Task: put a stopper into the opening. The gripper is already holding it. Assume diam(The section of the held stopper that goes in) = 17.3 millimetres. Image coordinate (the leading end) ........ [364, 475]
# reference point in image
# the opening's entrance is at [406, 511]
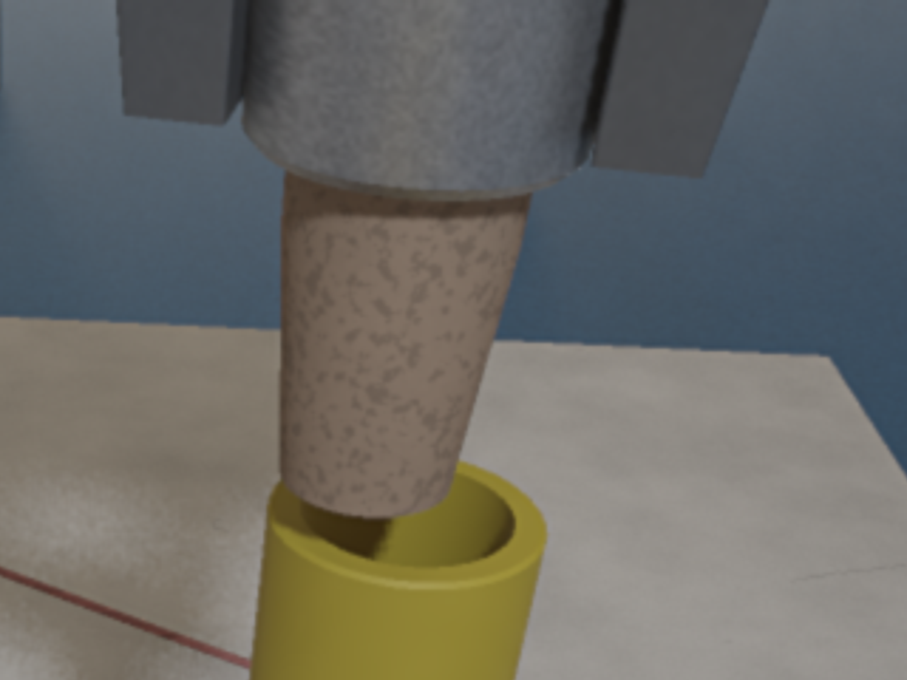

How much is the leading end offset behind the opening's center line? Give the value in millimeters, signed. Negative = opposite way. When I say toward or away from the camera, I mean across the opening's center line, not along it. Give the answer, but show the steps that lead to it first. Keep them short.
Leading end at [364, 475], opening at [406, 511]
Gap along the axis ≈ 5.9 mm
Pushed straight in, it lands at [355, 540]
Its miss has a component of 34.7 px toward the viewer
Scale that way ≈ 5.92 px/mm
Offset = 34.7 / 5.92 = 5.9 mm
Final answer: -5.9
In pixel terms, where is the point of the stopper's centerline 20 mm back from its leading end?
[401, 222]
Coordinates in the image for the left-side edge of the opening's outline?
[299, 498]
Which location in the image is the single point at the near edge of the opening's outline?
[399, 565]
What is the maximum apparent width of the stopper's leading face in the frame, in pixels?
171
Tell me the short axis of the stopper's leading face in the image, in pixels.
78
